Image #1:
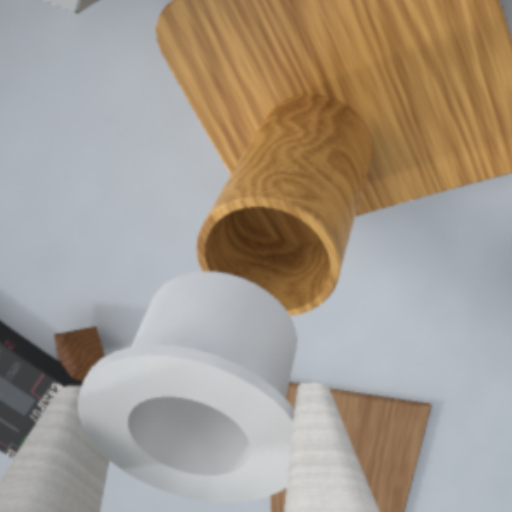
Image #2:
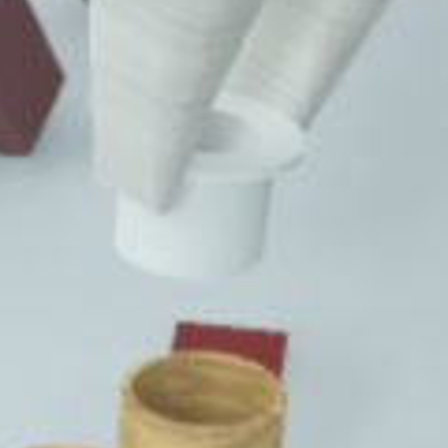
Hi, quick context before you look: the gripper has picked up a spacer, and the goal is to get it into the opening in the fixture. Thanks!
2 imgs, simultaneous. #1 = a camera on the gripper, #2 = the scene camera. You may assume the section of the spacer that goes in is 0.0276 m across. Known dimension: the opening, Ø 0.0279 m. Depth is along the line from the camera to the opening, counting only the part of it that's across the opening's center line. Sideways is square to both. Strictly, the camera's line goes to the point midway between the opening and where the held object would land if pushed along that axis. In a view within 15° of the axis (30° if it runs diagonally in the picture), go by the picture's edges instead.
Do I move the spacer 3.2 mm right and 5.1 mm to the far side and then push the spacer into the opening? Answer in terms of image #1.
Yes. It's already straight, so go ahead.

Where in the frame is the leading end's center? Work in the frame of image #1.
[221, 332]

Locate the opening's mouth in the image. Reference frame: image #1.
[266, 261]

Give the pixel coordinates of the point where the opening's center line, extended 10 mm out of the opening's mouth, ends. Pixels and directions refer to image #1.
[254, 292]

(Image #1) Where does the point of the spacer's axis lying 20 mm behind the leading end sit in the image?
[193, 421]

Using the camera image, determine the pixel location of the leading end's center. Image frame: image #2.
[188, 246]

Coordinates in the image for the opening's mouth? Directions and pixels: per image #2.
[204, 390]

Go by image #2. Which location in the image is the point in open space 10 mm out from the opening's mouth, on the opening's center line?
[208, 343]

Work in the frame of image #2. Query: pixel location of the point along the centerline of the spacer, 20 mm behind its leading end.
[200, 146]

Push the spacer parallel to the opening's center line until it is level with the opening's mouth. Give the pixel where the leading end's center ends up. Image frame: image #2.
[177, 380]

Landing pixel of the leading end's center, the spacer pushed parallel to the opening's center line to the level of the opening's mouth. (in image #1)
[259, 238]

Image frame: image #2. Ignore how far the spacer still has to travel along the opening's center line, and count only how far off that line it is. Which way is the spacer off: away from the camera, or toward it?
away
